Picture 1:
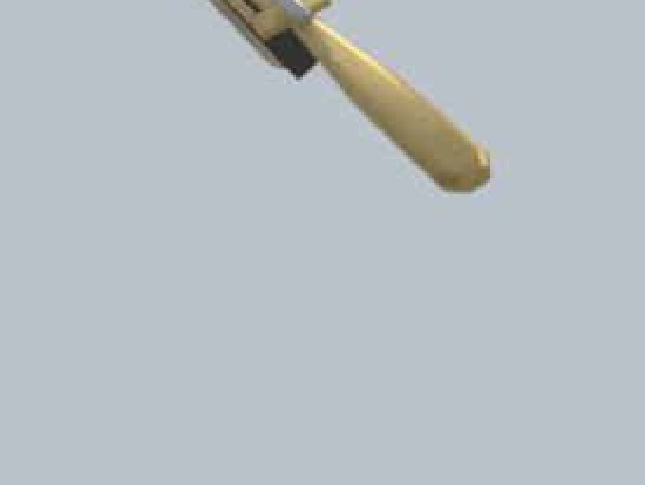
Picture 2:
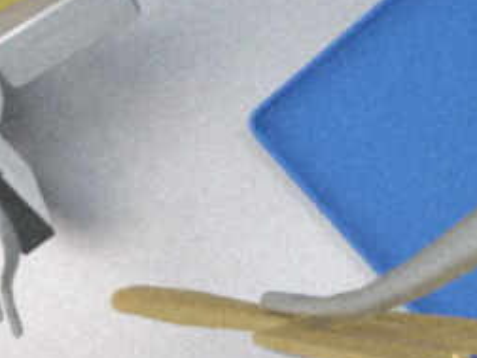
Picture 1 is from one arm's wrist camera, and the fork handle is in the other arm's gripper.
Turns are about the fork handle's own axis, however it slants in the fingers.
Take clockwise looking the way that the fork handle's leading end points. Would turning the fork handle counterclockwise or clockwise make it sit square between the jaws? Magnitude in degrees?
15.2 deg clockwise
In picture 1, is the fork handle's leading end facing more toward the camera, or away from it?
Toward
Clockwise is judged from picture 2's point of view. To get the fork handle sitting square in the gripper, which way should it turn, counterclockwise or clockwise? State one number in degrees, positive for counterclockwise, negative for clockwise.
-15.2
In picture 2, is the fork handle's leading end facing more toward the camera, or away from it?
Away
